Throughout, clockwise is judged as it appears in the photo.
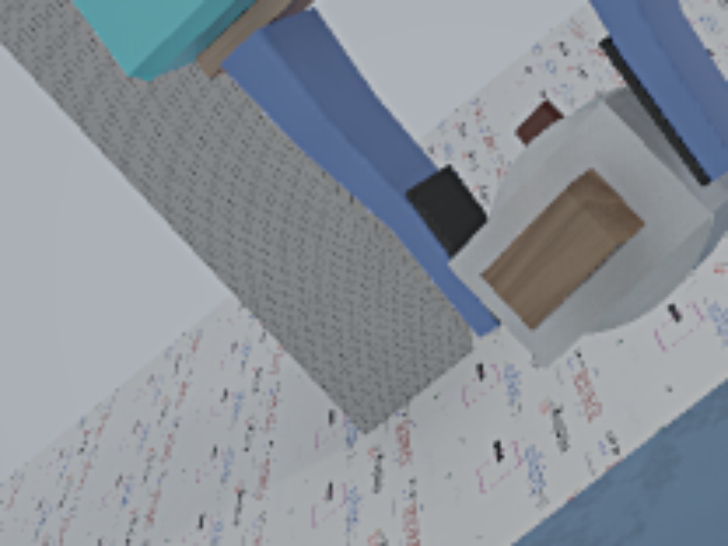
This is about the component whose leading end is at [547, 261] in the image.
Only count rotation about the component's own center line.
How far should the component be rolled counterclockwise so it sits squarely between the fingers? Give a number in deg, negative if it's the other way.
-9
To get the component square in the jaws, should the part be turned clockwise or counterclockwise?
Clockwise
